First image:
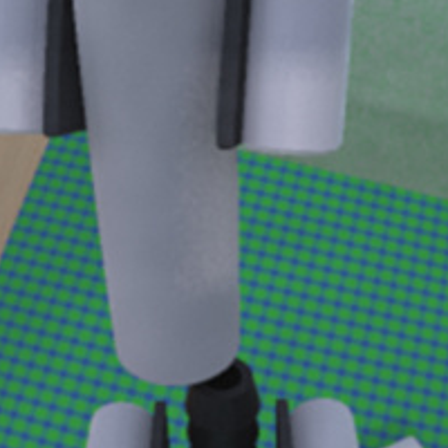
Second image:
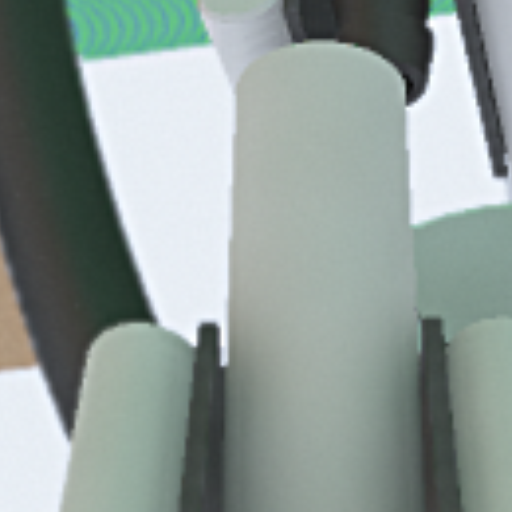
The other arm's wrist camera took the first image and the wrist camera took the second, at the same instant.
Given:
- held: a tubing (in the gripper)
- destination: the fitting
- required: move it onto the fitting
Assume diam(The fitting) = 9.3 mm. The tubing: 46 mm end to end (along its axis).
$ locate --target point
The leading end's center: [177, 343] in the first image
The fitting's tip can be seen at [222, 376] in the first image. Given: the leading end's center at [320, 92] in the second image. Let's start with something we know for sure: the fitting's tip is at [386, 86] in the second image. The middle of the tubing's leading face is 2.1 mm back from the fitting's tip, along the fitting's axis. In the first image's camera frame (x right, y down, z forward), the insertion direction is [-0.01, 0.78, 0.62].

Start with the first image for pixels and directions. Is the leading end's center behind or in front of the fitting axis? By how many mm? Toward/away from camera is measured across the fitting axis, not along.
3.7 mm behind
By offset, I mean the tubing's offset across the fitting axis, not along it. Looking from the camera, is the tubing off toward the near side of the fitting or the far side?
Far side
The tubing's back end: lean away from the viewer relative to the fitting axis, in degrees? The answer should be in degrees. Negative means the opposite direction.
1
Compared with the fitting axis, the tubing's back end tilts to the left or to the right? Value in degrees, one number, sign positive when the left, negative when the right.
1
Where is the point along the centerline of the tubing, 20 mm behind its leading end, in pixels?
[167, 199]
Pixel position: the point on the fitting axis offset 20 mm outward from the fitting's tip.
[220, 235]
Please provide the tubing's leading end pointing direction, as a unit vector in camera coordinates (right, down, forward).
[0.00, 0.79, 0.61]
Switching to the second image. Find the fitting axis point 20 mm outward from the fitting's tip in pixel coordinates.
[398, 286]
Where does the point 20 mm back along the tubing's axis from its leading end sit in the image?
[321, 298]
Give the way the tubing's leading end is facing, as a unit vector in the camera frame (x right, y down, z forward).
[-0.03, -0.80, 0.60]
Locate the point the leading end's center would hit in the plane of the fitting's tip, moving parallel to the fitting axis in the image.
[319, 73]
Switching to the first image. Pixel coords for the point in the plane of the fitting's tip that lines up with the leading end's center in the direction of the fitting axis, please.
[178, 356]
